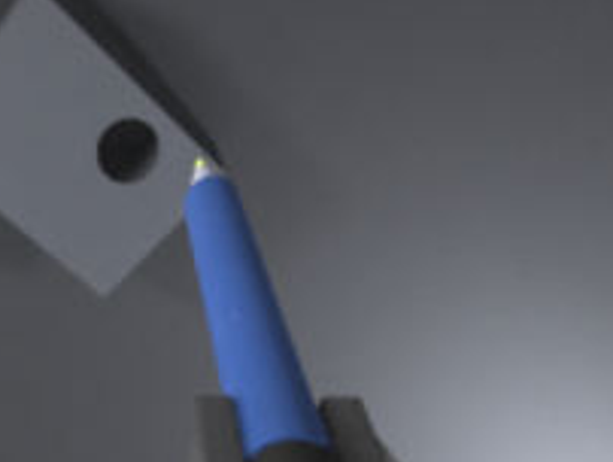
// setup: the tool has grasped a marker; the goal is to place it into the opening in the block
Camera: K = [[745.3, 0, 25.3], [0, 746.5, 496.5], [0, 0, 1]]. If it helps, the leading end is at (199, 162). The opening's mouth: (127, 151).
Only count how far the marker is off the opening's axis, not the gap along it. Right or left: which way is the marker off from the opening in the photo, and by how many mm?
Right, 19.8 mm
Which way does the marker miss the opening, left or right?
right
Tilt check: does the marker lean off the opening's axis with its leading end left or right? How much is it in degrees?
0°
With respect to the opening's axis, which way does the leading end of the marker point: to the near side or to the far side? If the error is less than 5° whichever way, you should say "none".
none
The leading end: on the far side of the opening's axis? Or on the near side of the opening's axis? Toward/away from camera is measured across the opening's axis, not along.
near side
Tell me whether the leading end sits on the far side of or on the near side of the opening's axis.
near side
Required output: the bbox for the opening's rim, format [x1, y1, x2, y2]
[96, 117, 159, 183]
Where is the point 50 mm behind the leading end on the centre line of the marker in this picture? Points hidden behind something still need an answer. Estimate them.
(221, 238)
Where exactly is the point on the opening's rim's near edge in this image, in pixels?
(120, 119)
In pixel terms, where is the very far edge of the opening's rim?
(134, 182)
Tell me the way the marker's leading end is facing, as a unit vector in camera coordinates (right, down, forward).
[0.07, -0.67, 0.74]
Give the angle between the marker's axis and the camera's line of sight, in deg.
20°
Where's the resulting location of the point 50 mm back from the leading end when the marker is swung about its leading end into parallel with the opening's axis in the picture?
(223, 240)
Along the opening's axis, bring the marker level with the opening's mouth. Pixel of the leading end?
(187, 120)
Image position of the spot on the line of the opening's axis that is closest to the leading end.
(132, 196)
